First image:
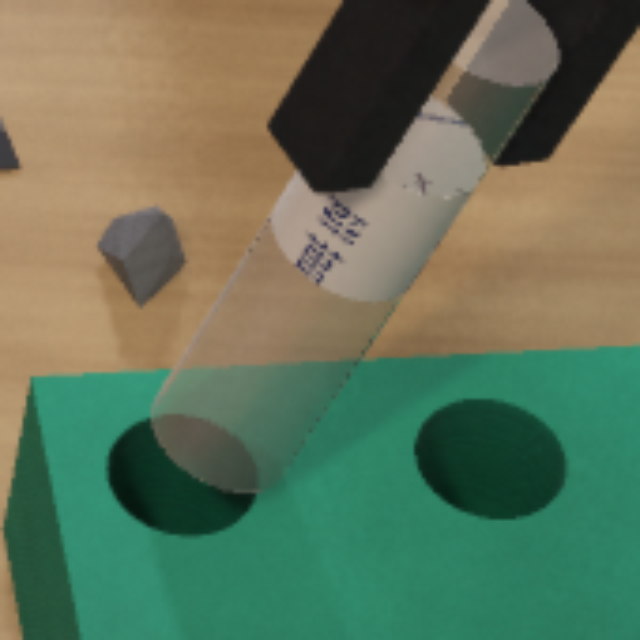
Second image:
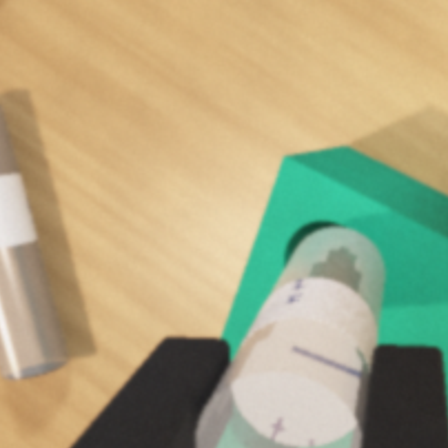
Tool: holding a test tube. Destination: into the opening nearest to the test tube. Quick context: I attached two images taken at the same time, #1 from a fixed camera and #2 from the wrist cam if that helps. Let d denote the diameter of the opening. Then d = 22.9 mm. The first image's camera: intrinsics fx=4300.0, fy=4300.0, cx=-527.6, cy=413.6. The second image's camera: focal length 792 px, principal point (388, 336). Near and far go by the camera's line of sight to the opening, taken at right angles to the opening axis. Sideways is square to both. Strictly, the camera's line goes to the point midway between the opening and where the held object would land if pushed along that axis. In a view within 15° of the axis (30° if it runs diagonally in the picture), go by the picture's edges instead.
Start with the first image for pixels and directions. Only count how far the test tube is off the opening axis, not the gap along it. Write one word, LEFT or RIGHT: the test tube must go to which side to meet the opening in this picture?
LEFT

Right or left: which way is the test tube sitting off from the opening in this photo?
right

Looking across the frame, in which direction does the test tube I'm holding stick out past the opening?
To the right.

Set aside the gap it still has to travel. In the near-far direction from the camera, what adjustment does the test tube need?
Move it nearer the camera.

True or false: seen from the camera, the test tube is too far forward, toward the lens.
False

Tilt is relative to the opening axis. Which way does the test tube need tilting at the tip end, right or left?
Right

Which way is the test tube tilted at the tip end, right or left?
Left

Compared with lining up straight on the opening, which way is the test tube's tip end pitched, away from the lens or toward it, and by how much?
Toward the lens, 10°

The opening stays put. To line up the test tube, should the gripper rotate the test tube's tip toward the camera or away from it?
Rotate the tip 10° away from the camera.

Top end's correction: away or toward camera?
toward
